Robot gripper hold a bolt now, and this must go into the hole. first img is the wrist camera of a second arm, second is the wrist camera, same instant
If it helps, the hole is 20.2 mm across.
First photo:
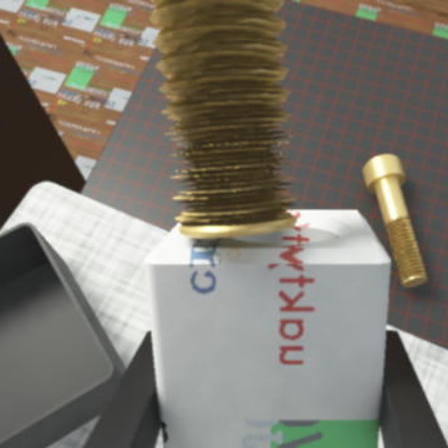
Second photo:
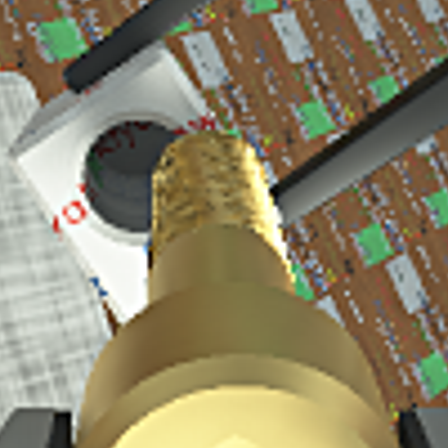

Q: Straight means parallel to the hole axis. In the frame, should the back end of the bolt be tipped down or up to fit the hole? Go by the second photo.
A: up
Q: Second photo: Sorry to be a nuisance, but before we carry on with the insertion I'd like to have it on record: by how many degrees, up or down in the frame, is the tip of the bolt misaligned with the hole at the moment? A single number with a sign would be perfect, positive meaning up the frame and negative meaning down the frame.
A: +7°
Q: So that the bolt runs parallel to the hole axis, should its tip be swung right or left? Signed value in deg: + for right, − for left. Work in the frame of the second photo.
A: -3
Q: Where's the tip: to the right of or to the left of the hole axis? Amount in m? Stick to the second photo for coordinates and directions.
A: 0.012 m right
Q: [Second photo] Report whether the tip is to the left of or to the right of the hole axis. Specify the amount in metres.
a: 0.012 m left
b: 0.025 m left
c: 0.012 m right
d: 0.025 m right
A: c
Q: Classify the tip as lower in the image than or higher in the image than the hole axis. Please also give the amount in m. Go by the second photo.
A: 0.000 m
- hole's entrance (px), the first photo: [284, 226]
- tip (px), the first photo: [238, 229]
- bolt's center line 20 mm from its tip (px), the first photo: [226, 98]
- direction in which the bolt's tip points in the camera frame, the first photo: [0.07, 0.97, 0.25]
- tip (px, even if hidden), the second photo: [209, 182]
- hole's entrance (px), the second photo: [138, 178]
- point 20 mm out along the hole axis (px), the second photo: [140, 199]
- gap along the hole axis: 0.002 m
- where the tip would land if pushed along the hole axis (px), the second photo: [209, 180]
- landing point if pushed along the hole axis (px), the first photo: [239, 240]
